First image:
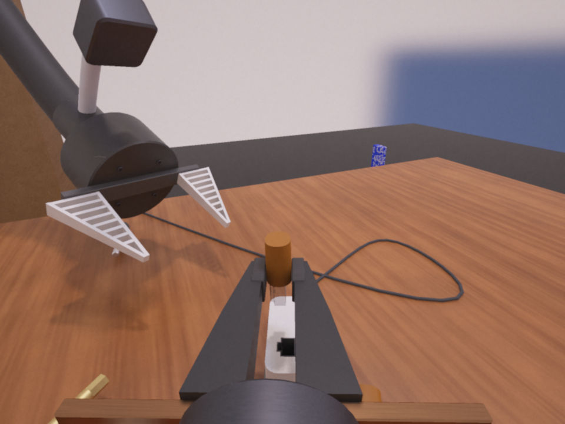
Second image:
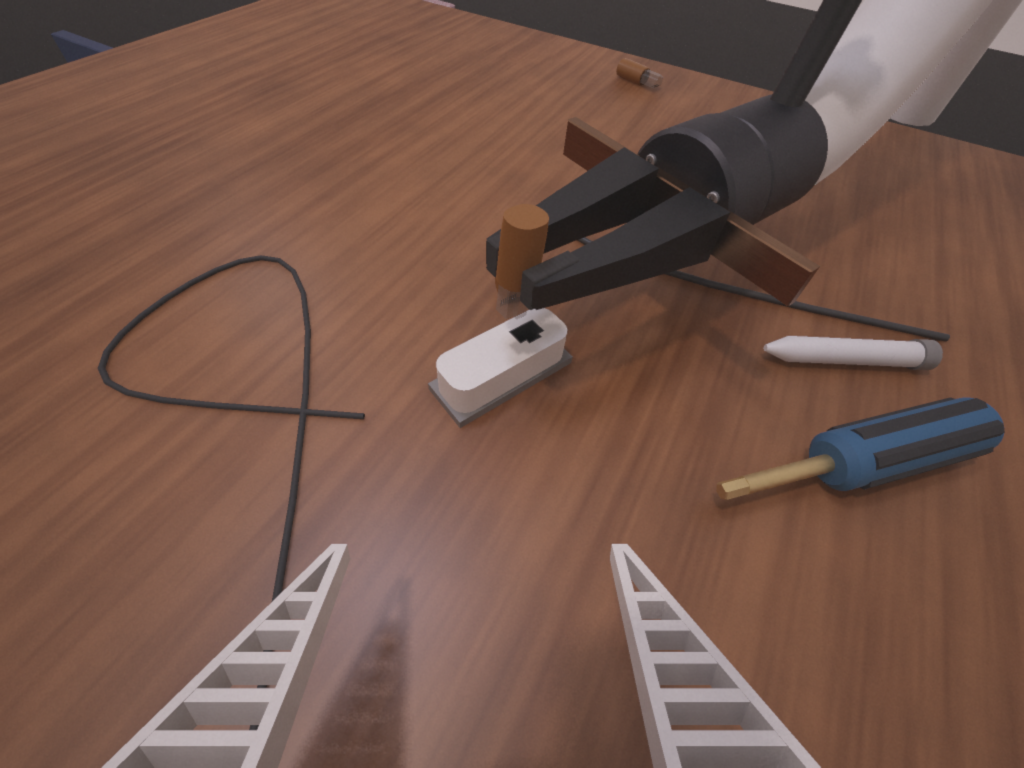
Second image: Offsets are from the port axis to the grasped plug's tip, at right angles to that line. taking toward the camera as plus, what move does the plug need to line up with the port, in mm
-12 mm
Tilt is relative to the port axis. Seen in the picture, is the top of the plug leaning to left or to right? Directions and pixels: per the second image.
right
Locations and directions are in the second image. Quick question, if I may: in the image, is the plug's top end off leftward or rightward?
It is off 2.7° rightward.
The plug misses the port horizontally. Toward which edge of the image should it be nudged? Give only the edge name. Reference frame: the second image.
right
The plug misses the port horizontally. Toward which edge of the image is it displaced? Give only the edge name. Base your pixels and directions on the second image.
left
